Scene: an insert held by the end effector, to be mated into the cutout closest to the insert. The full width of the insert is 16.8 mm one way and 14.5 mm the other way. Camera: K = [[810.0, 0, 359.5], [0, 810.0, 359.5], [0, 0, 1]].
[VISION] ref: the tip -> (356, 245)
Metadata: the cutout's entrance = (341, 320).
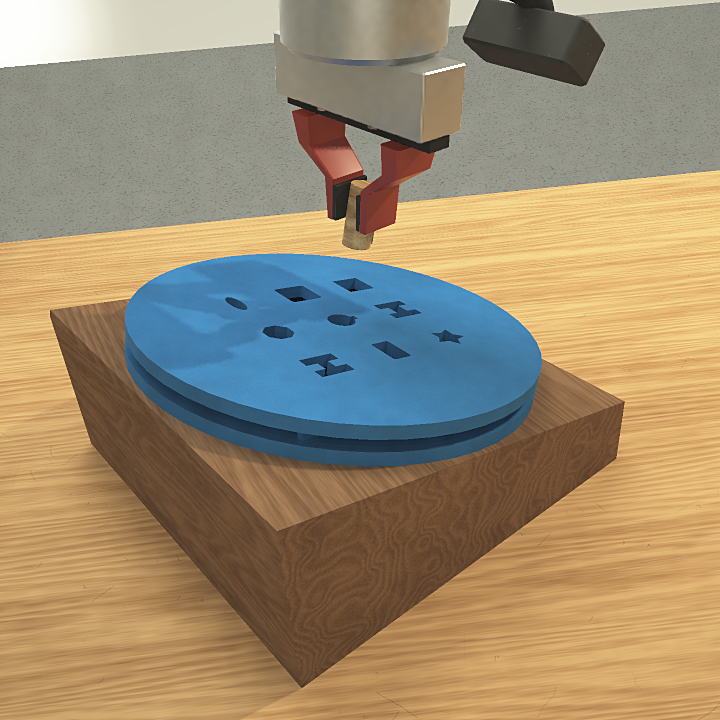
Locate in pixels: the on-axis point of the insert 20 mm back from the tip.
(362, 206)
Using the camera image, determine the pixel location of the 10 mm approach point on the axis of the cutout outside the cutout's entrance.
(343, 302)
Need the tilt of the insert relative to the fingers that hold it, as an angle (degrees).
11
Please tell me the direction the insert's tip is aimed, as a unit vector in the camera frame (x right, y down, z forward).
[-0.15, 0.88, 0.45]
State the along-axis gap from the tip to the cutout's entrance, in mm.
39
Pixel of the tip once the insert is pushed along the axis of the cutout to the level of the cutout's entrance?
(346, 317)
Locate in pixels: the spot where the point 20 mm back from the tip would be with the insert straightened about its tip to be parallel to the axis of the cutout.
(361, 205)
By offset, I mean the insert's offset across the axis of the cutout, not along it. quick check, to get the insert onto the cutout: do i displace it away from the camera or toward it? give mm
toward the camera, 4 mm
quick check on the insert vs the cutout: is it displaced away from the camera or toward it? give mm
away from the camera, 4 mm
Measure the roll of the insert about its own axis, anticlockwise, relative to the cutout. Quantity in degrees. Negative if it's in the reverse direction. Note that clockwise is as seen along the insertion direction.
4
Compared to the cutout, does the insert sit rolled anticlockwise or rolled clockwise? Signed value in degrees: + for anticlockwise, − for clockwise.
4
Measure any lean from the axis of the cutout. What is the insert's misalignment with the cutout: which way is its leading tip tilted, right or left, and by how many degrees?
Left, 2 degrees
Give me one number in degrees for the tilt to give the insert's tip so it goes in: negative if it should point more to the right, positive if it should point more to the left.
-2°
